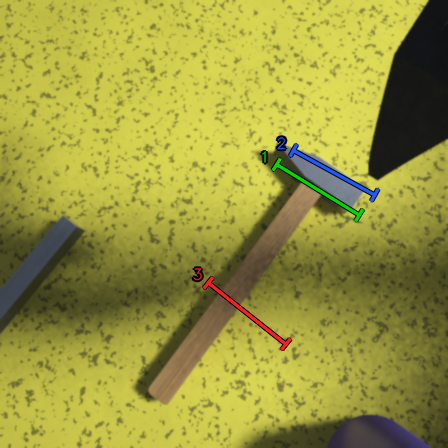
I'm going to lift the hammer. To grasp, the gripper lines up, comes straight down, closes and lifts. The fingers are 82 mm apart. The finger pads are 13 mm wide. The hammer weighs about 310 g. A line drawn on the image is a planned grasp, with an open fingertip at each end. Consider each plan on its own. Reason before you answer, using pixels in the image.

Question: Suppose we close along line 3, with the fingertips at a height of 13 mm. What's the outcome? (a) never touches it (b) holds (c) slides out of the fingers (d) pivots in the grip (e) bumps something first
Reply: Open fingertips: (208, 282) and (285, 344)
Way in: clear.
The fingers overlap it by 4 mm from their tips.
Width at the pads: 22 mm
Once gripped, the pads press on it about 5° from head-on.
Weight: about 310 g
Center of mass: (310, 194), 118 mm horizontally from the middle of where it's gripped
That's more twist than the pads can resist.
Answer: d

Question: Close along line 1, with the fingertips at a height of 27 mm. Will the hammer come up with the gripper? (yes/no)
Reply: Open fingertips: (276, 164) and (359, 215)
Way in: clear.
Between the pads: nothing. They close 5 mm short of it.
Answer: no
